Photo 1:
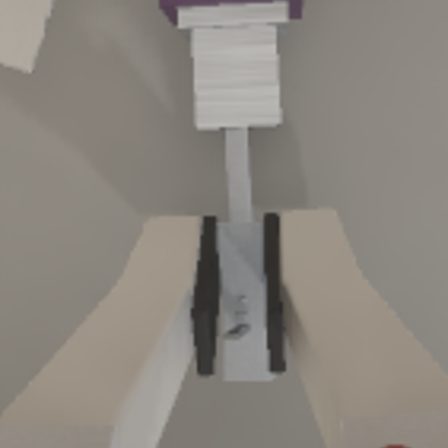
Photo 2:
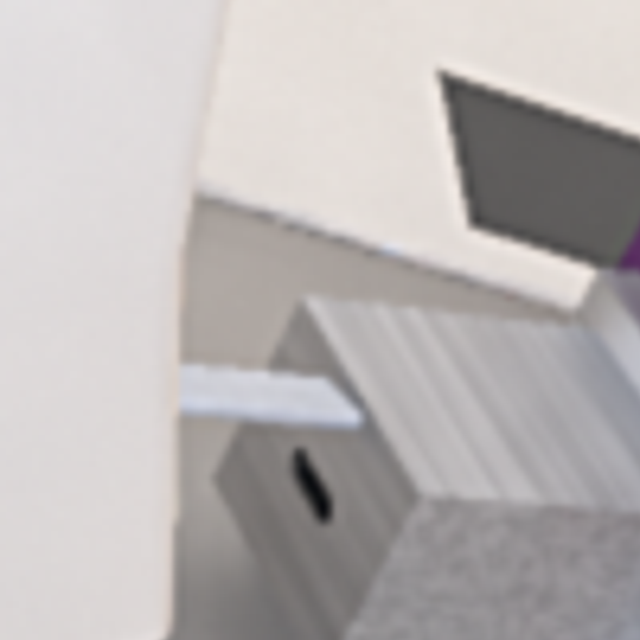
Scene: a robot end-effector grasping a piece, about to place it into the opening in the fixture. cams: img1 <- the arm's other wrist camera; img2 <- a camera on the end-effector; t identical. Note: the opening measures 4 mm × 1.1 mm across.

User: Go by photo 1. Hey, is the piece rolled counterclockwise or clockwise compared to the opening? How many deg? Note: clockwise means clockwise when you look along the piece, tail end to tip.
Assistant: counterclockwise, 11.5 degrees
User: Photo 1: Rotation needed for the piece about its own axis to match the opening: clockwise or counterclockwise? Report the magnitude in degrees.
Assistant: clockwise, 11.5 degrees
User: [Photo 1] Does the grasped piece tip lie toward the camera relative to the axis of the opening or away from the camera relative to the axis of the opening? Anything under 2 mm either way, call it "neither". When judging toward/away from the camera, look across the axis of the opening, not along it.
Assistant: toward
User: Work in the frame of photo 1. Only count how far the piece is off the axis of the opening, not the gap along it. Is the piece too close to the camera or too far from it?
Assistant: Too close
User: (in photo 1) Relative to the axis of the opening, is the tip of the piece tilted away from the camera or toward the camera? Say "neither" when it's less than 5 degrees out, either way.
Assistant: neither
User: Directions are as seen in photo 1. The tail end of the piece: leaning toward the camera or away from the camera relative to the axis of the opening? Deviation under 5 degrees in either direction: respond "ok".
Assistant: ok
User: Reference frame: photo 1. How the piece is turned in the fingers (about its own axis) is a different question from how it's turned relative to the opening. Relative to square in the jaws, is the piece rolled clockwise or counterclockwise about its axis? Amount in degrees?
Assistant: counterclockwise, 11.5 degrees
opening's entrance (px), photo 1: (240, 128)
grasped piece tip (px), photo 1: (235, 128)
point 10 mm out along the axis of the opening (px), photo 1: (243, 190)
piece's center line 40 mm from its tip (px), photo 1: (250, 378)
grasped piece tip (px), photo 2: (341, 404)
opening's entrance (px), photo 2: (311, 486)
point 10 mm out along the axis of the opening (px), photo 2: (105, 468)
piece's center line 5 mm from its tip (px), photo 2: (239, 394)
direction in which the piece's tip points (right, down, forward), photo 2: [0.87, 0.09, 0.49]
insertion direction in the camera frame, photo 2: [0.87, 0.09, 0.49]
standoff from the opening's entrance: 0.1 mm
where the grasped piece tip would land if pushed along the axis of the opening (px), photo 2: (344, 404)
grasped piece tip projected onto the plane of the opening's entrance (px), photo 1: (235, 127)
